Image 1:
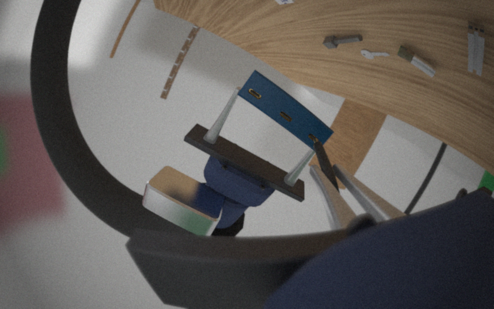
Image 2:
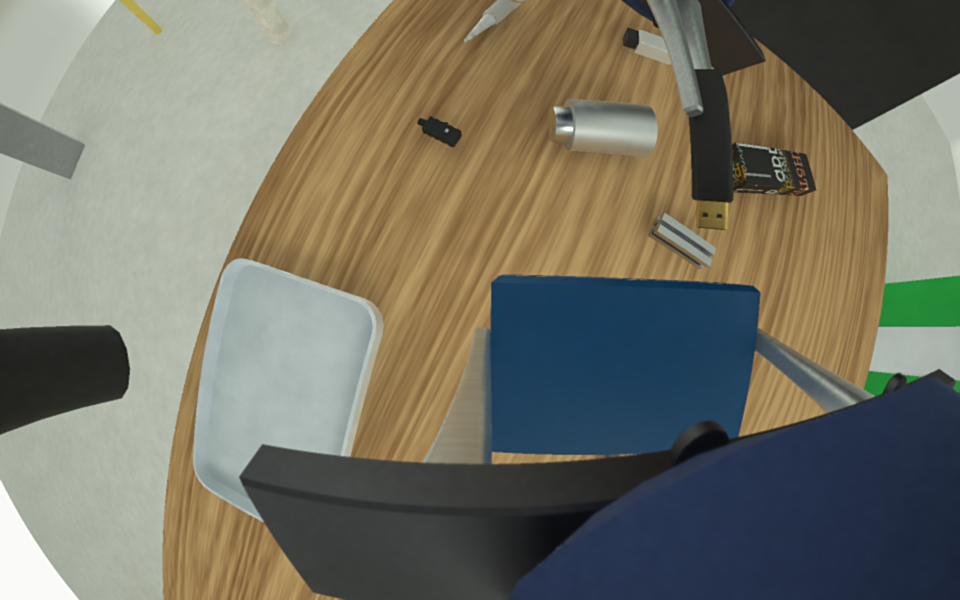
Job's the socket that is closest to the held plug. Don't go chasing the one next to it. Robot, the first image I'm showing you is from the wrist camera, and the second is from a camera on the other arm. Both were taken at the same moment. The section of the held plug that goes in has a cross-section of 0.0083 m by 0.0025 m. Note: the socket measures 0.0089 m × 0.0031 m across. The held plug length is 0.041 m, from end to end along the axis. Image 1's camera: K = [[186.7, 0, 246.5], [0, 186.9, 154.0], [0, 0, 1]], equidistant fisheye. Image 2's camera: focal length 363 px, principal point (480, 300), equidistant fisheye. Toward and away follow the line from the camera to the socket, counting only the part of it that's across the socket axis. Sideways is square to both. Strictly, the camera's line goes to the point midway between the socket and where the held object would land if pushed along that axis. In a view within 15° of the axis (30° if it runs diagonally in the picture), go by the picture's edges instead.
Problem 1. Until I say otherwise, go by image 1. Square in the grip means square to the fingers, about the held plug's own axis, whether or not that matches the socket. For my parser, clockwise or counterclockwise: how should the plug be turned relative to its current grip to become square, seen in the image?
clockwise

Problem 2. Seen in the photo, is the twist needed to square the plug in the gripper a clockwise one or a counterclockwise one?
It's a clockwise twist.

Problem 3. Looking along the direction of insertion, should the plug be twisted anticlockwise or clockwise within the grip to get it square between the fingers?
clockwise

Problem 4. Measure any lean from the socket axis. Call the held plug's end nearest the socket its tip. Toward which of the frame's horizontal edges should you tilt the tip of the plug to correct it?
Toward the bottom edge

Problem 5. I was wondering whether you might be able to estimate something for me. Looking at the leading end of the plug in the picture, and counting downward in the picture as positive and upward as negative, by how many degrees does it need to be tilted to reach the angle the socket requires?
+5°

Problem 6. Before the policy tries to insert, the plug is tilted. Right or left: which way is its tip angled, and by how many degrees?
Right, 4 degrees

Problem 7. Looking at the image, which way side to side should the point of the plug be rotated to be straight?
Left

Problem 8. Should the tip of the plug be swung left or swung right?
It should be swung left.

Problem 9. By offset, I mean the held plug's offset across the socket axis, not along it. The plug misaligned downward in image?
No

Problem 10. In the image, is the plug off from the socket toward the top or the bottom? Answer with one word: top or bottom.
top

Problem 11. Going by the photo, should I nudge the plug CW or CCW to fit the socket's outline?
Nudge it 28° CCW.

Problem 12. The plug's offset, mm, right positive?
-1.5 mm

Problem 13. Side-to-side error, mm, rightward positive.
-1.5 mm
